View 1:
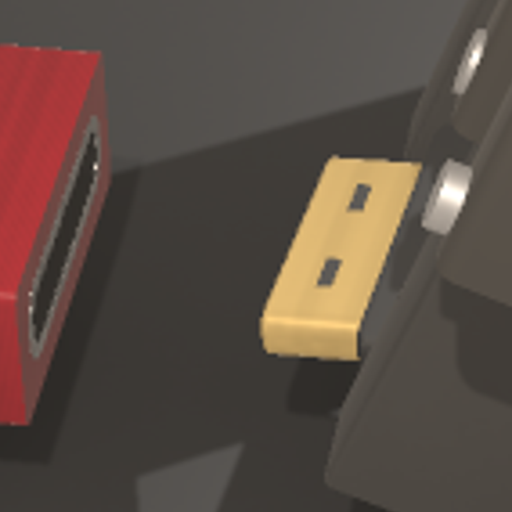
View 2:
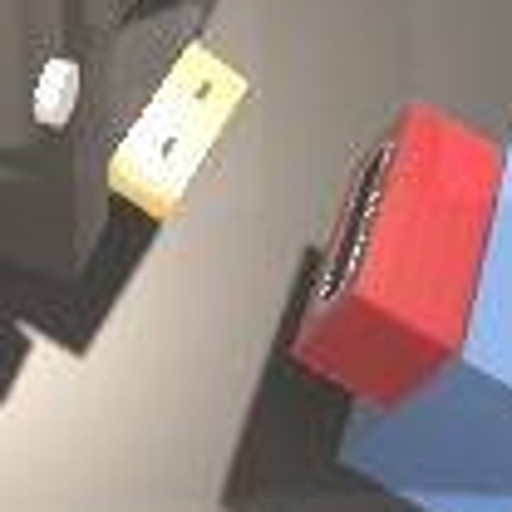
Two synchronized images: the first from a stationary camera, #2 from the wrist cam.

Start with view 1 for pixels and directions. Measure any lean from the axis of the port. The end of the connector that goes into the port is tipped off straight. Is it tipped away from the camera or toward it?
away

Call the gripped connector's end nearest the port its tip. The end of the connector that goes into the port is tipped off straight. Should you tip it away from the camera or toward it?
toward
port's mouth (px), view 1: (65, 234)
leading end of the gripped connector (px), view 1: (298, 252)
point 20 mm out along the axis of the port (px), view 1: (326, 256)
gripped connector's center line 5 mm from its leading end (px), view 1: (362, 257)
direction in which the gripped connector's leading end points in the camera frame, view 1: [-0.97, -0.08, 0.22]
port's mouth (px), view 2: (354, 223)
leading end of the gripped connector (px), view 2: (205, 149)
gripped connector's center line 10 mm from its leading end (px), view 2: (130, 93)
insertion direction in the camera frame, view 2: [0.87, 0.49, 0.05]
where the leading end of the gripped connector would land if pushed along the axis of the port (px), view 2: (349, 232)
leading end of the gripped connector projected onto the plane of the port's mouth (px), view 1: (68, 232)
